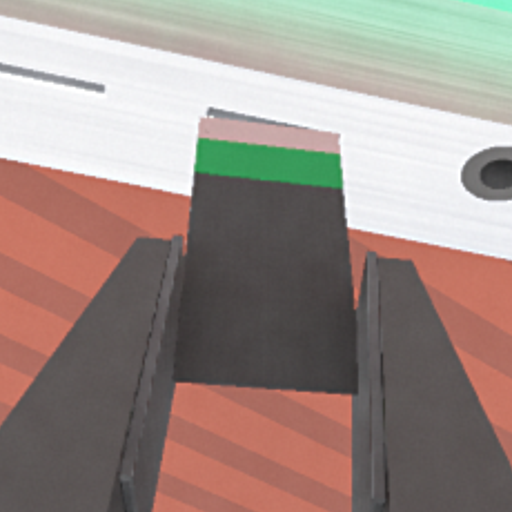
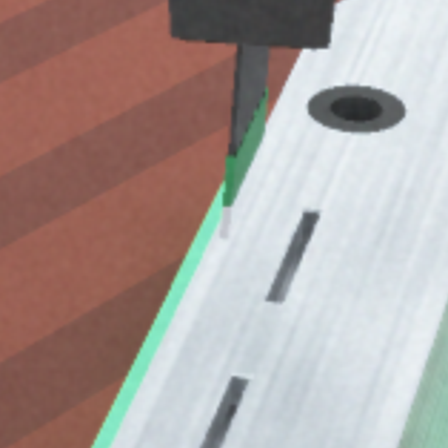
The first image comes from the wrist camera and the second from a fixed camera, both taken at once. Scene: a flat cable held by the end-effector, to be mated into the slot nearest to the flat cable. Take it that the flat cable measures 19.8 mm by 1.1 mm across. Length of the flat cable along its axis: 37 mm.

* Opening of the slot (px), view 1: [274, 126]
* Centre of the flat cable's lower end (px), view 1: [269, 127]
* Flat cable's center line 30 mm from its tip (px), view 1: [269, 323]
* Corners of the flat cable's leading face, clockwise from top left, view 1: [199, 116], [338, 132], [337, 137], [198, 121]
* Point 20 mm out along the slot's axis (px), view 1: [262, 231]
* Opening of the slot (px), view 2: [293, 254]
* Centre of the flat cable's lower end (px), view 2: [241, 202]
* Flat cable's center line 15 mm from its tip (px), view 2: [251, 79]
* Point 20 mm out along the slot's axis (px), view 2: [300, 99]
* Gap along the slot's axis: 6.7 mm
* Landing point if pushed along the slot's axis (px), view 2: [239, 253]
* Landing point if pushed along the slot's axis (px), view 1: [272, 95]

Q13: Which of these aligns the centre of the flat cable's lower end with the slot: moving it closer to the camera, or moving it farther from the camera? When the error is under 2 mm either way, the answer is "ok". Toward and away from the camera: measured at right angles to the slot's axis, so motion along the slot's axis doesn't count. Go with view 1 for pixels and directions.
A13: Farther

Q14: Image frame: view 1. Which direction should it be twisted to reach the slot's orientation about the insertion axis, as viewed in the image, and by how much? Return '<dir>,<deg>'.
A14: clockwise,2

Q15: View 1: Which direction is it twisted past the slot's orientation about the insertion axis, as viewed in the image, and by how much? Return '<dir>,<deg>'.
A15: counterclockwise,2

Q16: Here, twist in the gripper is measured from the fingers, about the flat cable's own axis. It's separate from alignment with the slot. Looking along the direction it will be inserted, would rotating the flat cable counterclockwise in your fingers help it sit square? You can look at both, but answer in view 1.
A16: Yes

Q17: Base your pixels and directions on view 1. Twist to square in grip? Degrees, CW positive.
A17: -8°

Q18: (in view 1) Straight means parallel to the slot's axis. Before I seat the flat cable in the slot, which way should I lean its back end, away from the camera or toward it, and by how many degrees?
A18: Toward the camera, by 2 degrees.

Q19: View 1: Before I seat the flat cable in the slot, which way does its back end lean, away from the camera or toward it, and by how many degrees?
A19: Away from the camera, by 2 degrees.

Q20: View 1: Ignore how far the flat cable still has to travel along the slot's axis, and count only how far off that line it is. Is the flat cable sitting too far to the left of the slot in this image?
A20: Yes

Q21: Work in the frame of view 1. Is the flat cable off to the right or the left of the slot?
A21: It's off to the left.

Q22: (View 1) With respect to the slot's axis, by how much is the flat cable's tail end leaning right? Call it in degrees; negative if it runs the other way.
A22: +5

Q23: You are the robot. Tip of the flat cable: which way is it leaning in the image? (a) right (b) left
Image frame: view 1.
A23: b

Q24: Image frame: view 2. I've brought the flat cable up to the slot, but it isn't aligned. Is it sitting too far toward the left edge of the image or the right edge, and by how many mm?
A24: The left edge, 6.2 mm

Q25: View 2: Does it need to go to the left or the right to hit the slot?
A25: right
